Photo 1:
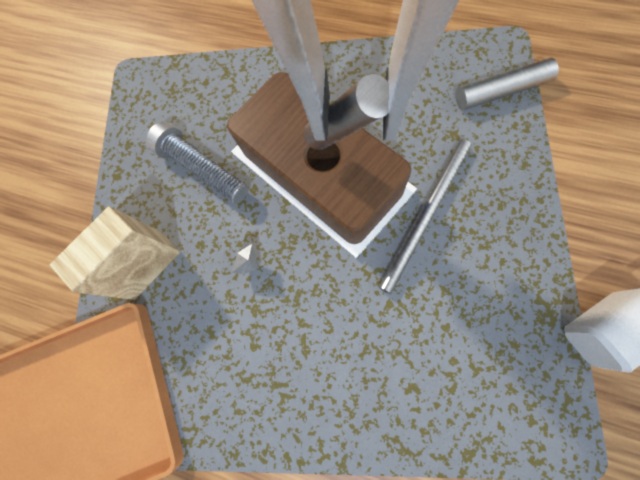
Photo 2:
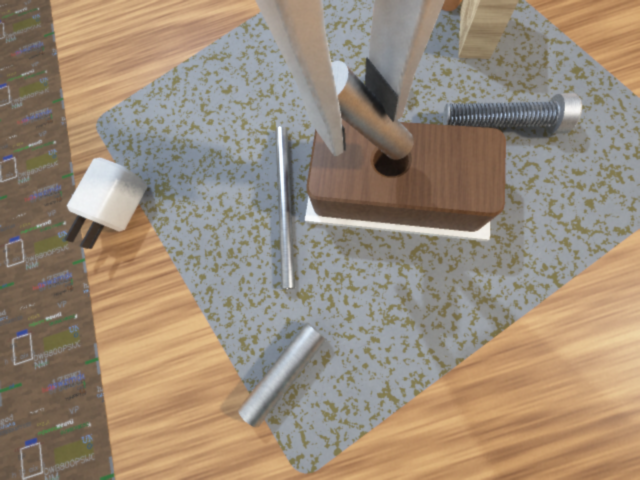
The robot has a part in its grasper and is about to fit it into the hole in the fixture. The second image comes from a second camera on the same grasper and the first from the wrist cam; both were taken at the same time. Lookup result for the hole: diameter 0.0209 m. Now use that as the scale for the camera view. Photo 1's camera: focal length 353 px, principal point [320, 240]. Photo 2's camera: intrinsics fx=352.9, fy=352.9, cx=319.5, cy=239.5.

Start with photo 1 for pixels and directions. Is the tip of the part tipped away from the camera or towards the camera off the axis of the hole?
Away
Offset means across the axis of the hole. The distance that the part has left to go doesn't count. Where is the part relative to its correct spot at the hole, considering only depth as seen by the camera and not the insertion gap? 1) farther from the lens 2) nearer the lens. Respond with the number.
1
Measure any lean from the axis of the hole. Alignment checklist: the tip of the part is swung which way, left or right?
left
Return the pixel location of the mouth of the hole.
[323, 154]
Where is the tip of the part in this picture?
[317, 134]
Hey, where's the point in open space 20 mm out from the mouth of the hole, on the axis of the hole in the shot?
[320, 137]
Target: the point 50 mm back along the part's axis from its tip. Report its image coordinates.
[358, 107]
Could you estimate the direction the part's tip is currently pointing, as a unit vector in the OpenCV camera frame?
[-0.35, -0.05, 0.94]
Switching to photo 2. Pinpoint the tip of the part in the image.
[399, 144]
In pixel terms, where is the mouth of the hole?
[391, 159]
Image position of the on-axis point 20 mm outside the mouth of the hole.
[394, 141]
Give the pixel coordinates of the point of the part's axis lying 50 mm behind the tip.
[350, 99]
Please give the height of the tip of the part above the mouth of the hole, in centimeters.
1.86 cm
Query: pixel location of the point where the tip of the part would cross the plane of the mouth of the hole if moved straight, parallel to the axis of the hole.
[395, 160]
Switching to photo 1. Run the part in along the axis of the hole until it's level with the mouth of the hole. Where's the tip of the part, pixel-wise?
[321, 151]
